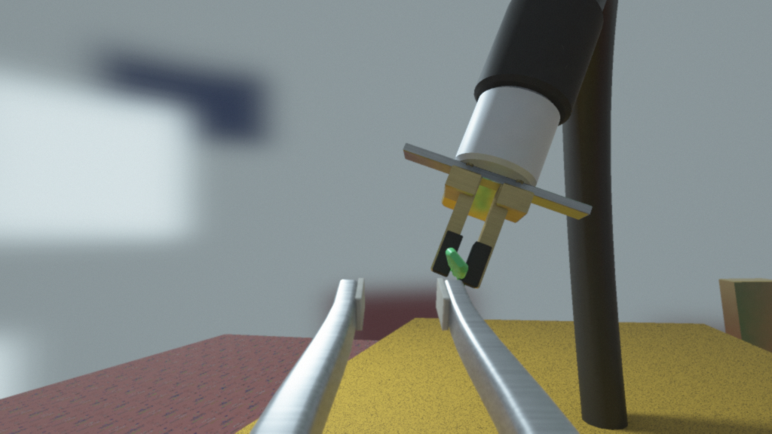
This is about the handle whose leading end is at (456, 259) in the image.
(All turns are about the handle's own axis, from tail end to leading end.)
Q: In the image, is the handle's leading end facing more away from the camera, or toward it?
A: toward

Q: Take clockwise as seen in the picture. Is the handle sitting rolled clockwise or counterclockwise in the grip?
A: clockwise
